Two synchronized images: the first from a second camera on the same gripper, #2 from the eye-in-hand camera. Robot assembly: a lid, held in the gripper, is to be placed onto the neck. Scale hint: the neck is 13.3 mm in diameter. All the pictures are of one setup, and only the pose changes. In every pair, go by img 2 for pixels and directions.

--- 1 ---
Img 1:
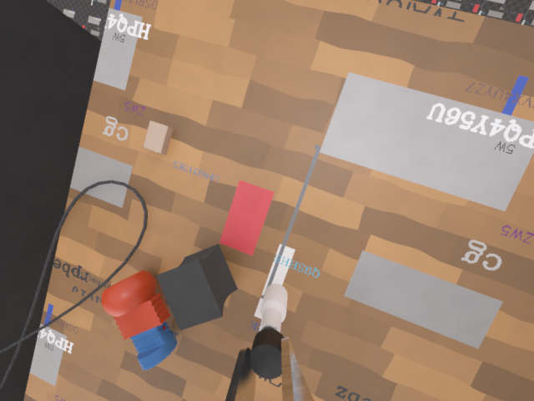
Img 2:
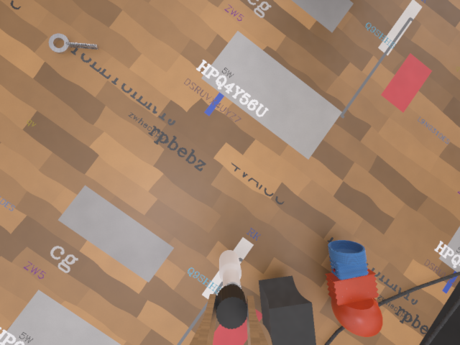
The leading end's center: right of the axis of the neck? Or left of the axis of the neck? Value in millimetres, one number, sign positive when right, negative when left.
-1.7

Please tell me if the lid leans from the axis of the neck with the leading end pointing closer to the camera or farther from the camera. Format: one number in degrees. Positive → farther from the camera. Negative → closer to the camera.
0.0

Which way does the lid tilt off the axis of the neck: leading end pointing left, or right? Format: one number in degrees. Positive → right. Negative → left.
0.0

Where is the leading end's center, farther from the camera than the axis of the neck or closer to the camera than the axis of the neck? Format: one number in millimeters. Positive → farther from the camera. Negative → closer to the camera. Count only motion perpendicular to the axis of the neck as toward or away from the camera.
-0.3
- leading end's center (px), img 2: (230, 298)
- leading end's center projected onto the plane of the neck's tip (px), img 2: (230, 291)

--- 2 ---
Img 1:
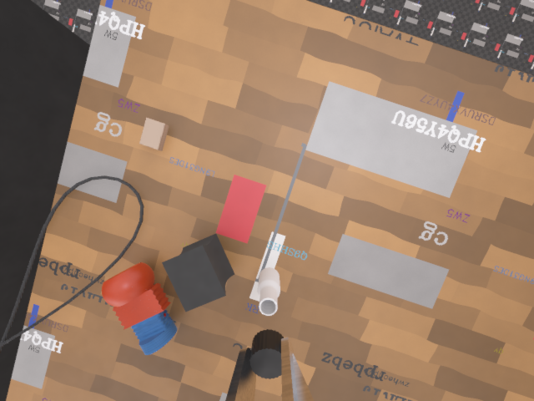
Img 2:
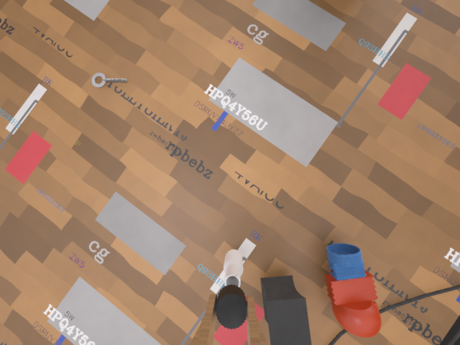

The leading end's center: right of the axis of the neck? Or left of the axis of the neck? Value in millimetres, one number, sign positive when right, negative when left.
0.0

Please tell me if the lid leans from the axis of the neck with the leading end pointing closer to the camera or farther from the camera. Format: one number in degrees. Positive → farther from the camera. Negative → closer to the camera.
6.5

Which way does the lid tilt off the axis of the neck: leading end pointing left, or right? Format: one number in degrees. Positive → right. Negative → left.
-2.2

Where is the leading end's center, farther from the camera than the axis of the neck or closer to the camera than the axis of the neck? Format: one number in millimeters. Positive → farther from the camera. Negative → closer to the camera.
-4.4
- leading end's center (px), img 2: (231, 300)
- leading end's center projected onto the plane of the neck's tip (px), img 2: (232, 277)
